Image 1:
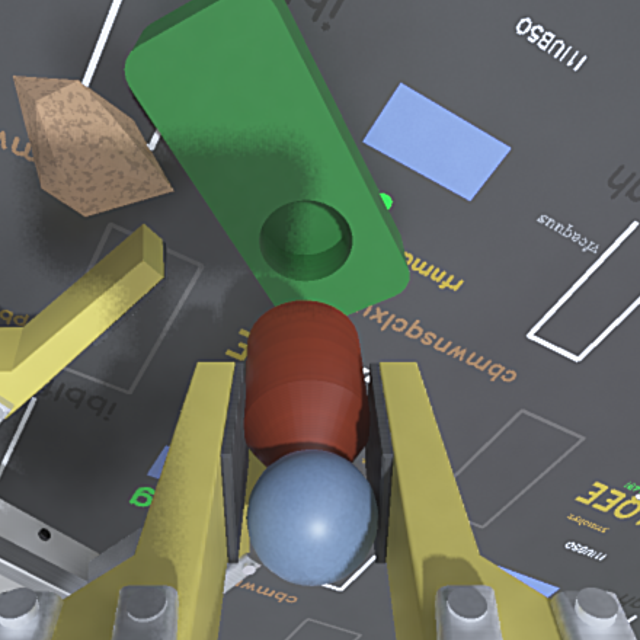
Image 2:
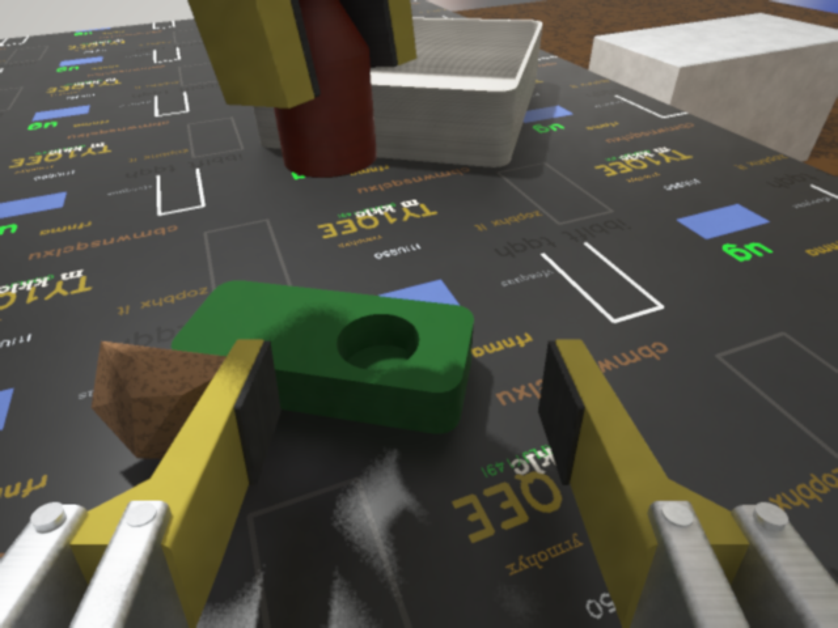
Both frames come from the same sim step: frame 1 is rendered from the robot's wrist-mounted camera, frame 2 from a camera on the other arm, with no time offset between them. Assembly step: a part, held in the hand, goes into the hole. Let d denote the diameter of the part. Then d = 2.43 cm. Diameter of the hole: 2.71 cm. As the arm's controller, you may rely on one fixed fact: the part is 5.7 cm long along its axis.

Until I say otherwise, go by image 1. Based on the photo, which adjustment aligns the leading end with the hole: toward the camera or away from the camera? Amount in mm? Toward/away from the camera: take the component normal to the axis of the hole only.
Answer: away, 9.9 mm
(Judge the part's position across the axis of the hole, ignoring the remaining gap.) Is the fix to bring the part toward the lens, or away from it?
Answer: Away from the lens, 9.9 mm.
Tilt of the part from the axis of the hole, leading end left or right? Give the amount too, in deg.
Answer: left, 1 degree
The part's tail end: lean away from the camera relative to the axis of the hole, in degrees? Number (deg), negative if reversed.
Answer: -1
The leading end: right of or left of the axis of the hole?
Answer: left
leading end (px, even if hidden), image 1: [303, 345]
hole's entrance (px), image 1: [305, 242]
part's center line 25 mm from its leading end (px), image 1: [307, 425]
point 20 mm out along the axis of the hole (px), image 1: [306, 280]
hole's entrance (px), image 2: [378, 340]
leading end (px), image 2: [331, 159]
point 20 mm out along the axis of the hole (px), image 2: [373, 291]
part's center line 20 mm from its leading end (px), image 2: [320, 79]
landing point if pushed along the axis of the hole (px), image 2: [353, 329]
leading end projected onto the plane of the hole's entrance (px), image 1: [301, 211]
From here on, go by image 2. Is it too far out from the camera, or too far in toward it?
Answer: Too far out from the camera, 6.5 mm.
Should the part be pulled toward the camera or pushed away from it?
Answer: pulled
